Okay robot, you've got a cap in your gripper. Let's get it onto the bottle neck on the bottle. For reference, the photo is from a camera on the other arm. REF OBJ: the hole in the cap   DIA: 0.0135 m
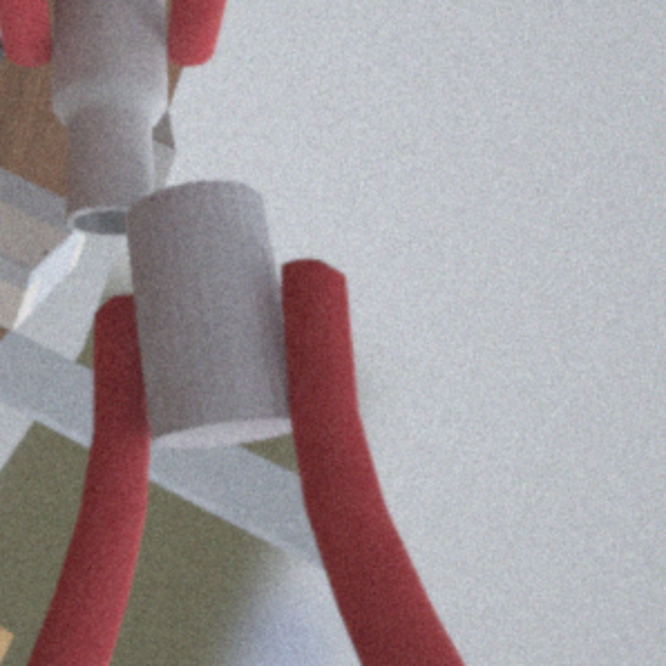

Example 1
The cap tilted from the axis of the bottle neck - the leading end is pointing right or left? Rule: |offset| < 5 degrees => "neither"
Left
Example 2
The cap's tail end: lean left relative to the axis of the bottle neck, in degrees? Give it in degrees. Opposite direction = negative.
-6
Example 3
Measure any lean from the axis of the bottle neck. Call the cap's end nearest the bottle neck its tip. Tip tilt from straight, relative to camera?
4° away from the camera.
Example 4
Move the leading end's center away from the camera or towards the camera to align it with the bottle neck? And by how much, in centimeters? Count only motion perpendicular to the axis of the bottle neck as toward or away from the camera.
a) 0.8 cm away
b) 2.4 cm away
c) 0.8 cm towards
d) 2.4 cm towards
a
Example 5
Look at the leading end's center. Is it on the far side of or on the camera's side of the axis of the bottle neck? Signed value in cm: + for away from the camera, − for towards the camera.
-0.8
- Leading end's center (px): (193, 212)
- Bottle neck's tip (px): (109, 223)
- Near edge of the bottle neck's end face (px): (107, 207)
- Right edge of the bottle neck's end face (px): (153, 222)
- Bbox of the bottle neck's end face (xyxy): [65, 207, 153, 237]
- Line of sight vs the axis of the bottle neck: 70 degrees
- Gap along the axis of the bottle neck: 0.1 cm
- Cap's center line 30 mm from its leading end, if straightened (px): (200, 437)
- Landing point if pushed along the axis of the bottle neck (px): (193, 202)
